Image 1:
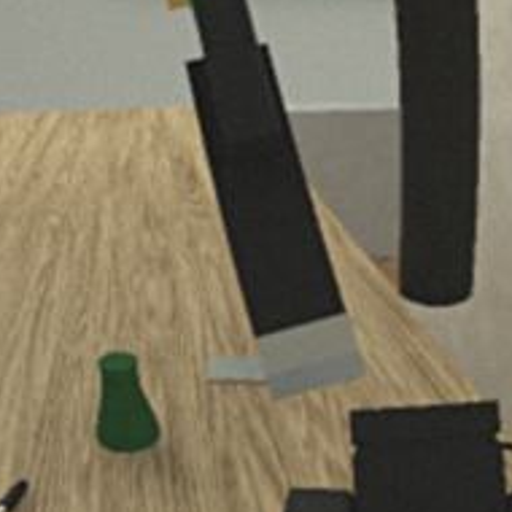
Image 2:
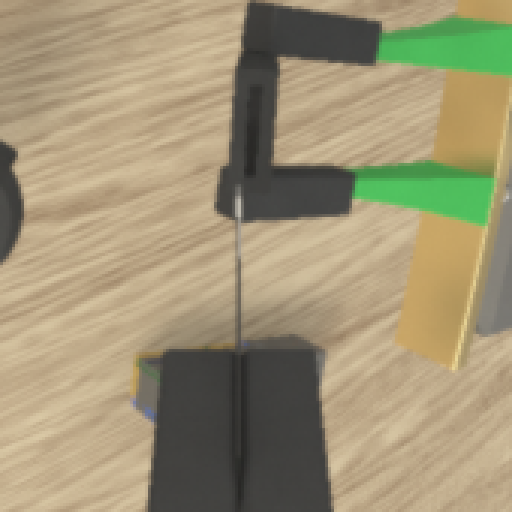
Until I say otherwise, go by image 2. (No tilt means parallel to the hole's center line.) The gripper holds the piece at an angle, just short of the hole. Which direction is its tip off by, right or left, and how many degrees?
Left, 4 degrees
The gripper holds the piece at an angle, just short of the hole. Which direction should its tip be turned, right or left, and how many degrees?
Right, 4 degrees
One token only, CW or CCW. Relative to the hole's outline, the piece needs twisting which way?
CW
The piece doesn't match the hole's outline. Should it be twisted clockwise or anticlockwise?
clockwise
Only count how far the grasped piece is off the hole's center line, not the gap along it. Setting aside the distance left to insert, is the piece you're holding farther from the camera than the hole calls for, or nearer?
Farther
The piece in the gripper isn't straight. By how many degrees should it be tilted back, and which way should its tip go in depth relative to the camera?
14°, tip away from the camera
